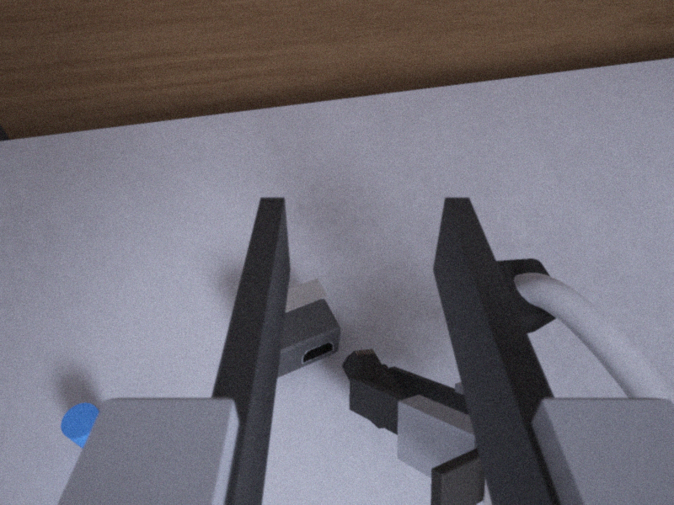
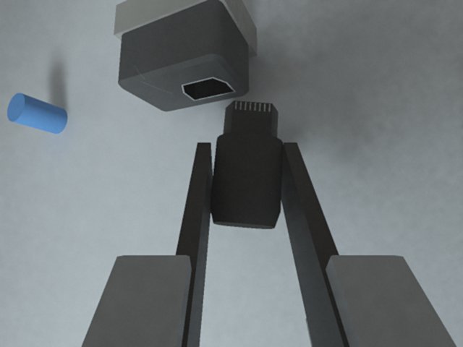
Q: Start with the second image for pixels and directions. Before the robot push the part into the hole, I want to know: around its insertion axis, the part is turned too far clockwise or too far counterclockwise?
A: Too far clockwise
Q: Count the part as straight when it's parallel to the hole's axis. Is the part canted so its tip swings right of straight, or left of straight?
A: Right
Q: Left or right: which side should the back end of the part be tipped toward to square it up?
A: Right
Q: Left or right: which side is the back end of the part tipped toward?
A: Left
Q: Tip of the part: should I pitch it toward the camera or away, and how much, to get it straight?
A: Toward, 6.2°
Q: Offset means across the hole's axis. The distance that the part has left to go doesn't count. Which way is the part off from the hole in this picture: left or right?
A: right
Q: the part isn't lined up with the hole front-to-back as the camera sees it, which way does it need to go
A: back, away from the camera
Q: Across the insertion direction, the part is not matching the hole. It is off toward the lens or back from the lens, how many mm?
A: Toward the lens, 11.2 mm.
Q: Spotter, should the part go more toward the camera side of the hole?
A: No
